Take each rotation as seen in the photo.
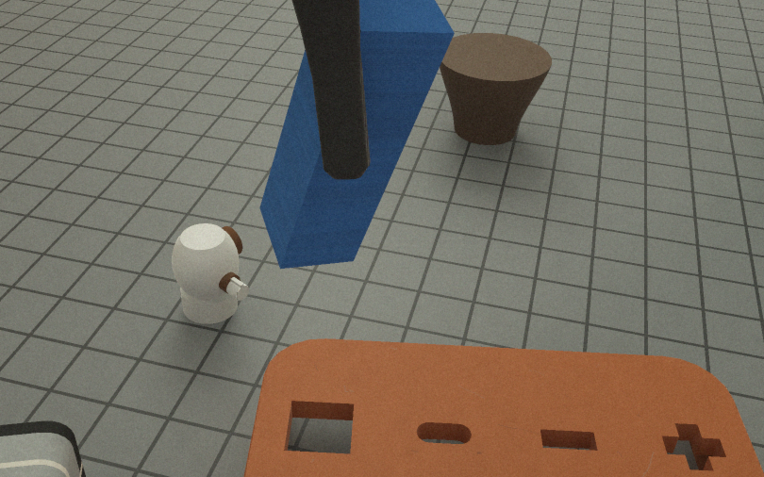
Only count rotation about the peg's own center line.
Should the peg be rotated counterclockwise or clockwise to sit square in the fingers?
clockwise
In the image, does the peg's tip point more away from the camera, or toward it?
away
